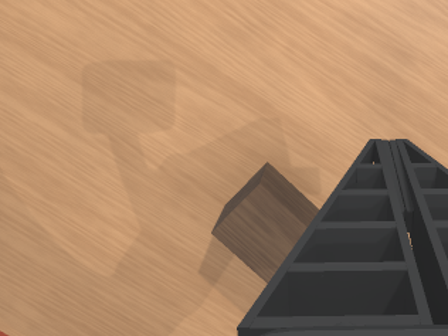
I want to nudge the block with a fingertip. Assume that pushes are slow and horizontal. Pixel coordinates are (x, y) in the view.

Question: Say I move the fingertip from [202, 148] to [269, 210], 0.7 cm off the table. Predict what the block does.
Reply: It slides along with almost no turn.
